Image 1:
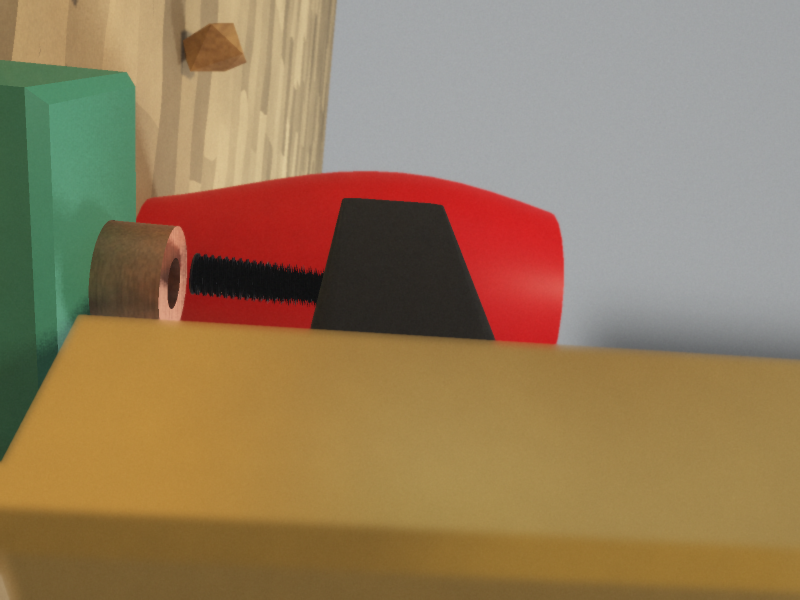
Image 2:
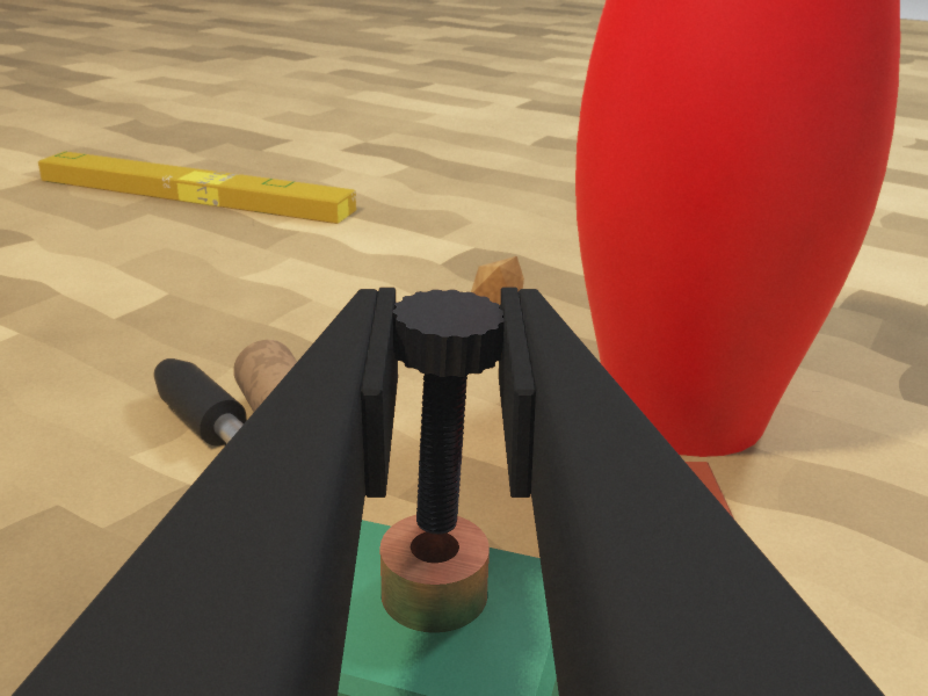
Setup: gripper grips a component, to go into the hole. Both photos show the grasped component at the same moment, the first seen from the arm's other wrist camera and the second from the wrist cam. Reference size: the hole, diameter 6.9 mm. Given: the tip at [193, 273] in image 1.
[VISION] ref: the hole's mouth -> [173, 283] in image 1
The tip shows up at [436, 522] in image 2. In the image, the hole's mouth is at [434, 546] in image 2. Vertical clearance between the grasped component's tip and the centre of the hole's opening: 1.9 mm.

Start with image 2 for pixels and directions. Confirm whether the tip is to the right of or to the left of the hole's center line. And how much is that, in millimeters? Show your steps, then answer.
Tip at [436, 522], hole at [434, 546]
Gap along the axis ≈ 1.9 mm
Pushed straight in, it lands at [436, 532]
Its miss has a component of 1.7 px to the right
Scale that way ≈ 7.0 px/mm
Offset = 1.7 / 7.0 = 0.2 mm
Answer: 0.2 mm right

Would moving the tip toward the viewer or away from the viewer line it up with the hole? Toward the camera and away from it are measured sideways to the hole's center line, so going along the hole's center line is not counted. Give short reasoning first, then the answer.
Image 2: tip at [436, 522], hole at [434, 546]
Image 1: tip at [193, 273], hole at [173, 283]
Let g be the gap along the axis, d the offset away from image 2's camera, and s the offset to the right in image 2
s ≈ 0.2 mm
In image 2 it looks 3.4 mm out along the axis: 0.77 g + 0.64 d = 3.4
In image 1 it looks 2.4 mm out along the axis: 0.97 g + 0.18 d + 0.13 s = 2.4
Solving: g = 1.9 mm, d = 3.0 mm
Answer: toward

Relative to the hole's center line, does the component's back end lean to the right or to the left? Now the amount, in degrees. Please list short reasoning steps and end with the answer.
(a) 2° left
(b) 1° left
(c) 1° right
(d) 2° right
Tip at [436, 522]
30 mm back along its center line: [447, 335]
If it were straight, that would be at [438, 335]
The difference has a component of 9.4 px to the right
At about 7.78 px/mm, that's 9.4 / 7.78 = 1.2 mm
Its back end leans asin(1.2 / 30) = 2° that way, so its tip points to the left
Answer: d
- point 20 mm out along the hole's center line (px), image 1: [322, 296]
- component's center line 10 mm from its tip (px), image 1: [265, 282]
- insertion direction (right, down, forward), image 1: [-1.00, -0.09, -0.04]
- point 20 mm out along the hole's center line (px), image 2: [435, 427]
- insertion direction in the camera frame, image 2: [-0.01, 0.89, 0.46]
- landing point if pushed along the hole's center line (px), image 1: [179, 272]

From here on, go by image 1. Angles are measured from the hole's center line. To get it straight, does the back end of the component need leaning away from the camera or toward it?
Toward the camera
